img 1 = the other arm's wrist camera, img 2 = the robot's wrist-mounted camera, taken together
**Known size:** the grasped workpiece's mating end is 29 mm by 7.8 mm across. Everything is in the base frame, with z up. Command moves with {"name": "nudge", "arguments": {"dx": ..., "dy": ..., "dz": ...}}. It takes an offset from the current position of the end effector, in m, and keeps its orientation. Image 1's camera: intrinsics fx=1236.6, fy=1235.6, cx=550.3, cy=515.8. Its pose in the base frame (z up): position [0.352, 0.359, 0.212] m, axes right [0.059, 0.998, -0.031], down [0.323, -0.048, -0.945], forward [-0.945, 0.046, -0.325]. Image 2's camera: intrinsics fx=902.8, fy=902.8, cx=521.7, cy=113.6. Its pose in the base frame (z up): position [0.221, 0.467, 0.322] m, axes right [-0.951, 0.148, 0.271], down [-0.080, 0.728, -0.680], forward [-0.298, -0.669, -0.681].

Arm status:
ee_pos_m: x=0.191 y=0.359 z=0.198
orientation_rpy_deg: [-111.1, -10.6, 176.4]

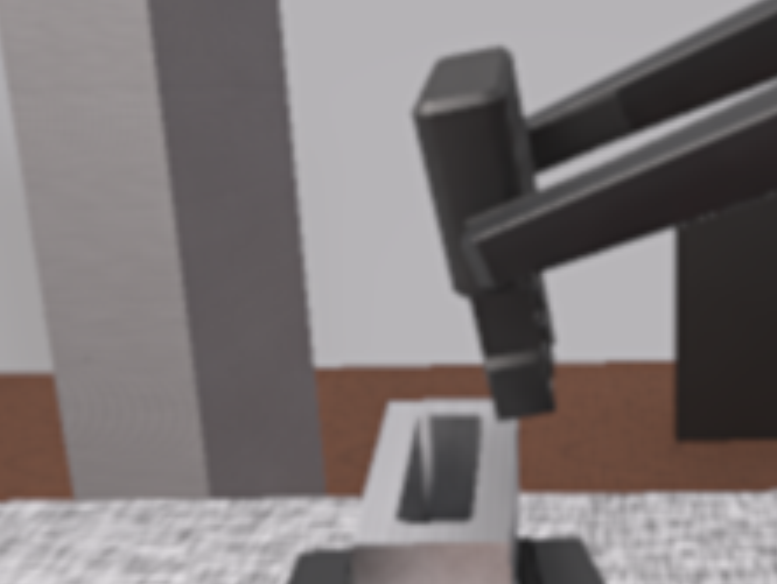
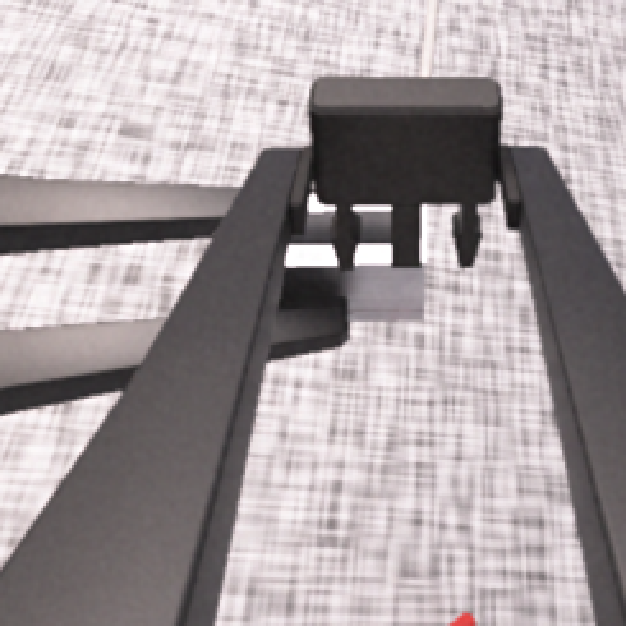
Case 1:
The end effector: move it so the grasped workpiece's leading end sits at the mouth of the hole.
{"name": "nudge", "arguments": {"dx": 0.014, "dy": -0.012, "dz": -0.008}}
